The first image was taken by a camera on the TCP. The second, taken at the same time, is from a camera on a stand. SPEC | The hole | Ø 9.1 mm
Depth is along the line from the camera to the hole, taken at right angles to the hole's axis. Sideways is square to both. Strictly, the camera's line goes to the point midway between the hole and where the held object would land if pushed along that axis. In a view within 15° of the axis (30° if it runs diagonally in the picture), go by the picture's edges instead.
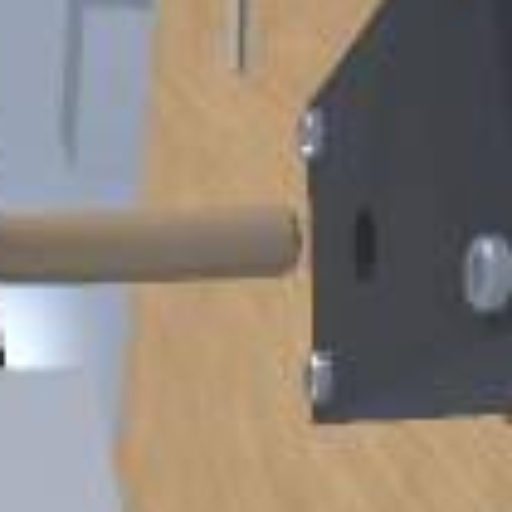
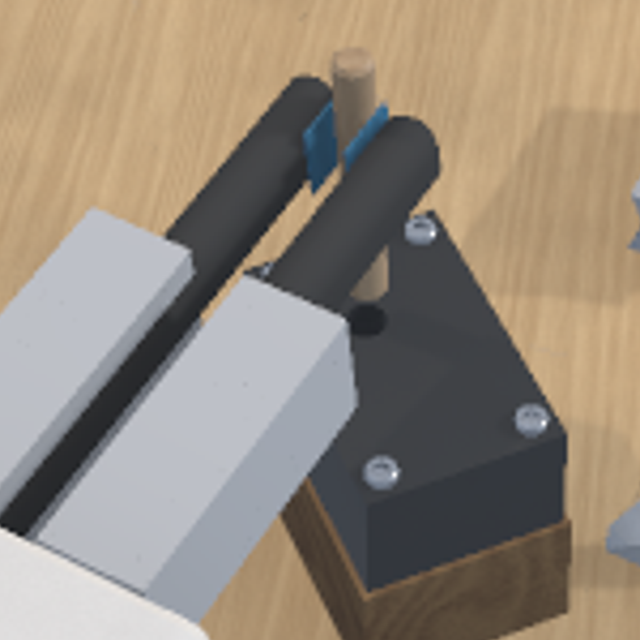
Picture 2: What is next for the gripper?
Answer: Swing the grasped component's back end 2° to the right and 4° away from the viewer, pivoting on its tip. Move the grasped component 0.6 mm to the left and 1.5 mm toward the viewer. Then slide it straight in.
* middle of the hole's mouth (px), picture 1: (363, 246)
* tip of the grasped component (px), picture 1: (292, 240)
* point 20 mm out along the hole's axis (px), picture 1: (194, 247)
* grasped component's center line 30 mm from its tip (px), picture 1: (34, 247)
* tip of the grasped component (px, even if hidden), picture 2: (368, 287)
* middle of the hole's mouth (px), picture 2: (365, 320)
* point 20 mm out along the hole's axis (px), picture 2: (364, 252)
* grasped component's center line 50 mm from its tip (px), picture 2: (356, 121)
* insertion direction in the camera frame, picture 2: [-0.04, 0.79, 0.61]
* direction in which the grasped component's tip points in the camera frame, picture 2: [-0.01, 0.75, 0.66]
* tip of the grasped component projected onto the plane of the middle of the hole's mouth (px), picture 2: (368, 315)
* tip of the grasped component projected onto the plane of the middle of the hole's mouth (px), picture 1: (360, 239)
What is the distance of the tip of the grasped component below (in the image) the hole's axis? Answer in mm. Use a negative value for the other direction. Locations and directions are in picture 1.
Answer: -0.8
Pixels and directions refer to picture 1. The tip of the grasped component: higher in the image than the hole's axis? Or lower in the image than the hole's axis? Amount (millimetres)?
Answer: higher, 0.8 mm
